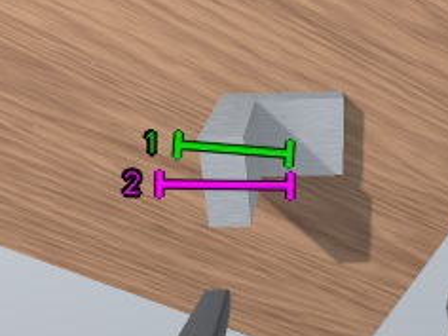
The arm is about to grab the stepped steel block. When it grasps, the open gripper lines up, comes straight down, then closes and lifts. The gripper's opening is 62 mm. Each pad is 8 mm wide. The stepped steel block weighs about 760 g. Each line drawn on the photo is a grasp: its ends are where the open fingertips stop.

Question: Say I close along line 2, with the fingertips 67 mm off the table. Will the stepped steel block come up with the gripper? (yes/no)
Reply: no
